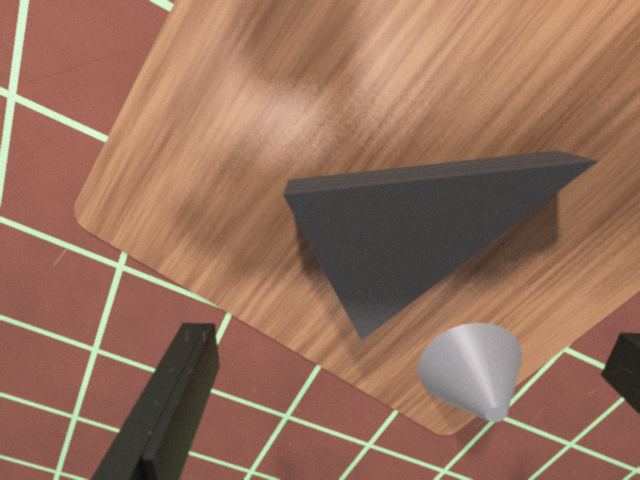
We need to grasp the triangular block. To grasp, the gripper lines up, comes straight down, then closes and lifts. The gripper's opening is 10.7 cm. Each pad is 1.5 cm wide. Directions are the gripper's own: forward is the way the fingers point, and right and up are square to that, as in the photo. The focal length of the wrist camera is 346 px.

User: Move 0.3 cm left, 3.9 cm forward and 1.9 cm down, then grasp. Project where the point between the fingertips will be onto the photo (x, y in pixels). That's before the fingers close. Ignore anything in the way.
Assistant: (374, 320)

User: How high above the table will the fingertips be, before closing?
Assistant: 2.4 cm

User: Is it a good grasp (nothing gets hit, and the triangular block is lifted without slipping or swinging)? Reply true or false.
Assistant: false

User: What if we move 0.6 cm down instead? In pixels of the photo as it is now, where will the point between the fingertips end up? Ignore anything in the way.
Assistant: (411, 366)

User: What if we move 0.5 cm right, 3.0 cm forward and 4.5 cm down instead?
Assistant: (394, 387)
